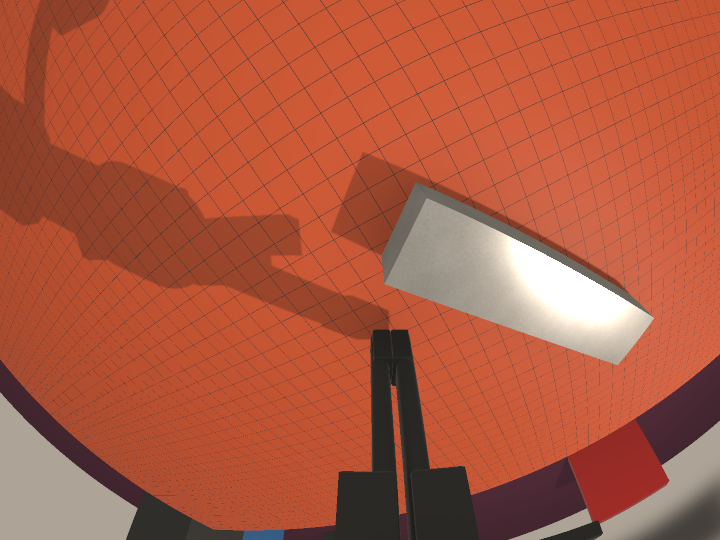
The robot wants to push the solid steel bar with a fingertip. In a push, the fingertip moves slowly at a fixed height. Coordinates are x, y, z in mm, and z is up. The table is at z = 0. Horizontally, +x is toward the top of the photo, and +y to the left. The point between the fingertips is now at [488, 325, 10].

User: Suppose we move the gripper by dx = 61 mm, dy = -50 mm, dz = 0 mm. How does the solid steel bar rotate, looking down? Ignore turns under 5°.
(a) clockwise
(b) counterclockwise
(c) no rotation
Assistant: a
